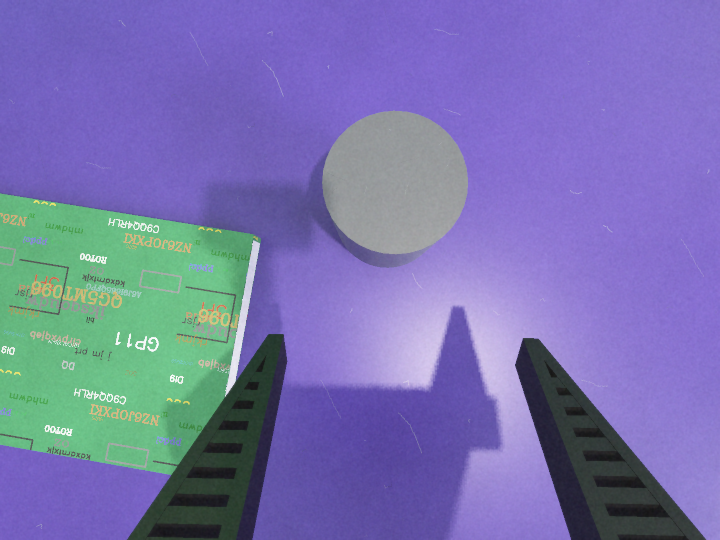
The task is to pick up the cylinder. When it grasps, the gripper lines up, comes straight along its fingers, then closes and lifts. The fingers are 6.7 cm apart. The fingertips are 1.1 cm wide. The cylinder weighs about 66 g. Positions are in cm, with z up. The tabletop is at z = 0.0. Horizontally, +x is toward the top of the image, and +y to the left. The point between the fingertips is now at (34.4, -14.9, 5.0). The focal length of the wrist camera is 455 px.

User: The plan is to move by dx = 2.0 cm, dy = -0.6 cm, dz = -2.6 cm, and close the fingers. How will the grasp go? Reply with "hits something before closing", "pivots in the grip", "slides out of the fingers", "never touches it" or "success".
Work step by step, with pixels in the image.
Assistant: Open fingertips: (317, 283) and (510, 286)
Their height above the table: 2.4 cm
Way in: clear.
Between the pads: nothing. They close 0.5 cm to the side of it.
Answer: never touches it

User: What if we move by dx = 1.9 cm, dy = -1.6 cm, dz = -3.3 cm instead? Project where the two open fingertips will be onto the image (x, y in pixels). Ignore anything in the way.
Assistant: (346, 285) and (532, 288)
